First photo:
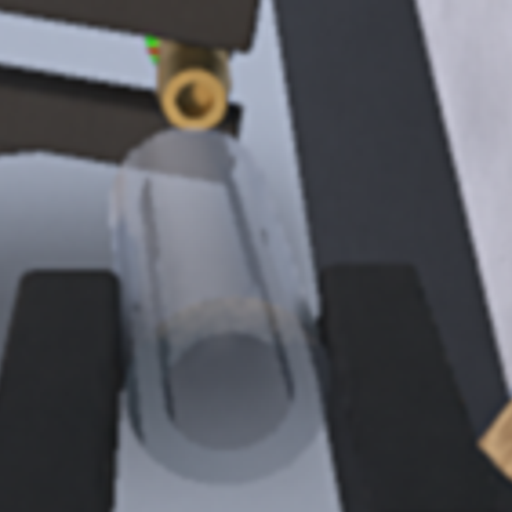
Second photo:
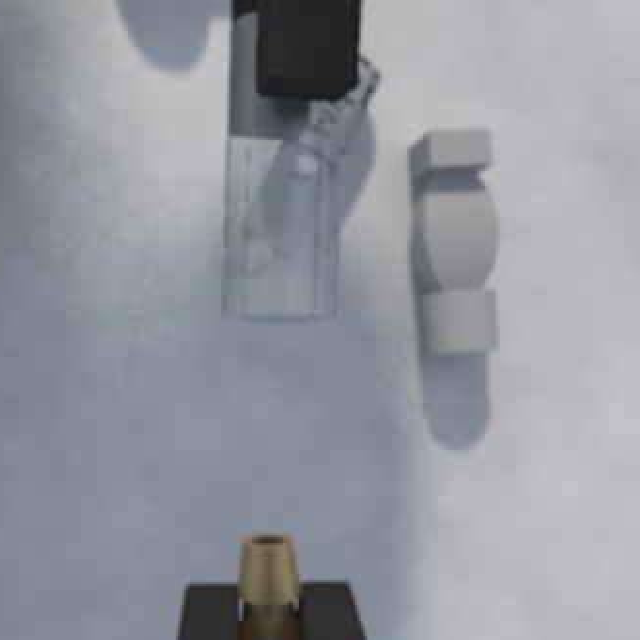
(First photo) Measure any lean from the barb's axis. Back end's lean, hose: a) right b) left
a
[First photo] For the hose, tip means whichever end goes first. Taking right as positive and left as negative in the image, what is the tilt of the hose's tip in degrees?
-4°
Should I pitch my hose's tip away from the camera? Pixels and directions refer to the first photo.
Yes.
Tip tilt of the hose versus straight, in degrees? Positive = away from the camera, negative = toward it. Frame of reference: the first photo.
-3°
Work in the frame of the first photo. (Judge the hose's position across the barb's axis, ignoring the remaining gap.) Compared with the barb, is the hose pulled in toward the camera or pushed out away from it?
Pushed out
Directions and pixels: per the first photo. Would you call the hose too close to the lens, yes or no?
No
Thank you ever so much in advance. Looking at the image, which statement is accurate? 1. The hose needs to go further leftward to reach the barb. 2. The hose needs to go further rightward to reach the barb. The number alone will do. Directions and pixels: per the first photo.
2
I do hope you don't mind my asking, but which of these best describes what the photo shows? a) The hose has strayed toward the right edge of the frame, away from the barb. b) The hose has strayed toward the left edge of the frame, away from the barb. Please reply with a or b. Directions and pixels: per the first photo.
b
